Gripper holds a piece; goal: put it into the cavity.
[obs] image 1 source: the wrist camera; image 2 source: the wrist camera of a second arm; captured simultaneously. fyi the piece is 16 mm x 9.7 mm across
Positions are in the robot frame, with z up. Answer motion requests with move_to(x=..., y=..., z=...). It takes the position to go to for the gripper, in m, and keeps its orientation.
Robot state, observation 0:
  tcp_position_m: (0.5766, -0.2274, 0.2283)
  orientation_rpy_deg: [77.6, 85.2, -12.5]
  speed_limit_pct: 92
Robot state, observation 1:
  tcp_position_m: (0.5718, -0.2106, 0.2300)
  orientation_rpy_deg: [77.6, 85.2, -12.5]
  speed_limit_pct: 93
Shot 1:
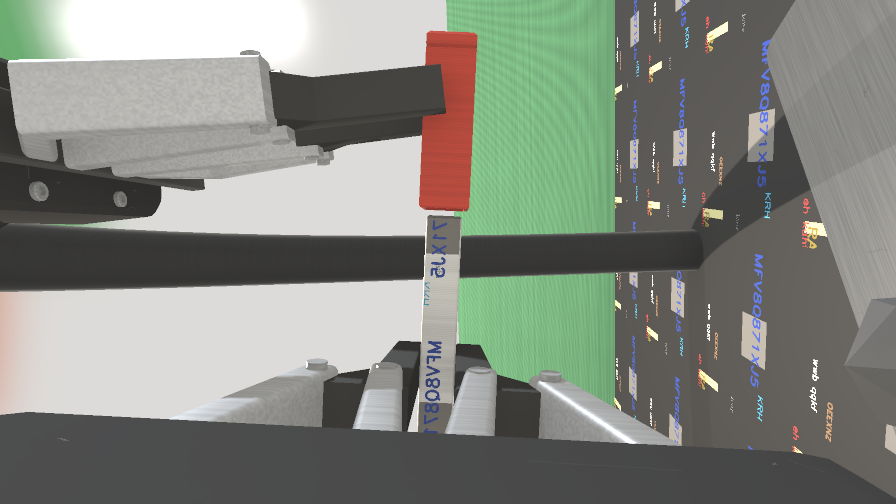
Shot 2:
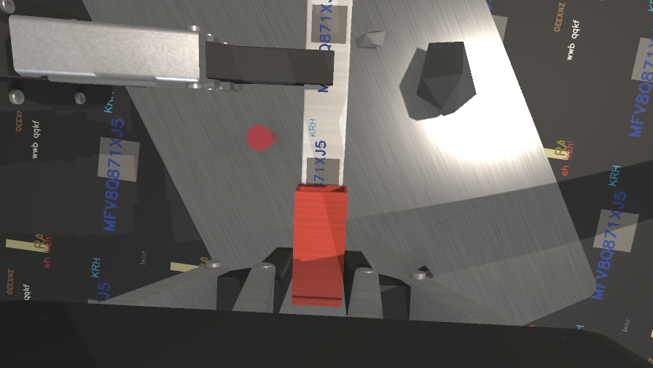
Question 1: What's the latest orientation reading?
[77.6, 85.2, -12.5]
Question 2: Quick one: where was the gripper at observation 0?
(0.5766, -0.2274, 0.2283)
